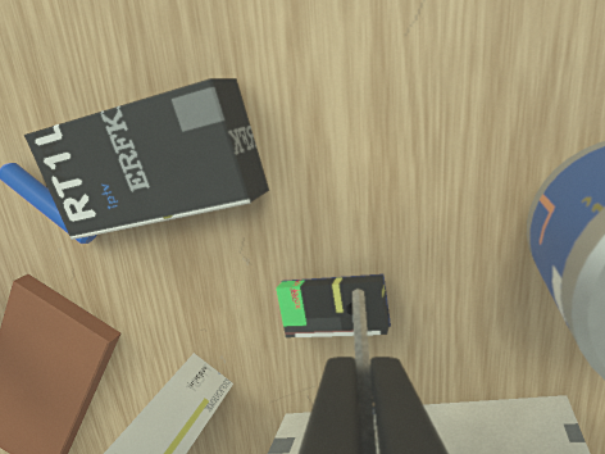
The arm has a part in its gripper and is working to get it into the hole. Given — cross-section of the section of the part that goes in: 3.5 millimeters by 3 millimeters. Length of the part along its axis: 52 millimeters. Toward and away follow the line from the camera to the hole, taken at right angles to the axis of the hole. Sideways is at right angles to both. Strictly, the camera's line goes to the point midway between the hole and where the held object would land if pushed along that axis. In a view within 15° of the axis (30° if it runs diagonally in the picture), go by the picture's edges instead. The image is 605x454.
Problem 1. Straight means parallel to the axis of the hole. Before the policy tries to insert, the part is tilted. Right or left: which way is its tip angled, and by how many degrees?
Left, 17 degrees
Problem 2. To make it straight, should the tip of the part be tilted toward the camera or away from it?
The tip should be tilted 11° away from the camera.
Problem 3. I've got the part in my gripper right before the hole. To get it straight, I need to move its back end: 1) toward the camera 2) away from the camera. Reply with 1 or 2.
1
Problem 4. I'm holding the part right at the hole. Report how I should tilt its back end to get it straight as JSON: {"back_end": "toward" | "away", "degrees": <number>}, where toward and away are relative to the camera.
{"back_end": "toward", "degrees": 11}
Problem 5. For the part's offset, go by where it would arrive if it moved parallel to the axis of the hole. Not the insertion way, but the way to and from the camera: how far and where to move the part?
10 mm farther from the camera
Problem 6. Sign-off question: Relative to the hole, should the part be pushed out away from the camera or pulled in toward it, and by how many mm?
Out away from the camera, 10 mm
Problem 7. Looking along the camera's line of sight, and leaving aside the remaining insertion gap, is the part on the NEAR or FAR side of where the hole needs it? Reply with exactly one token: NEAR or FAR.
NEAR
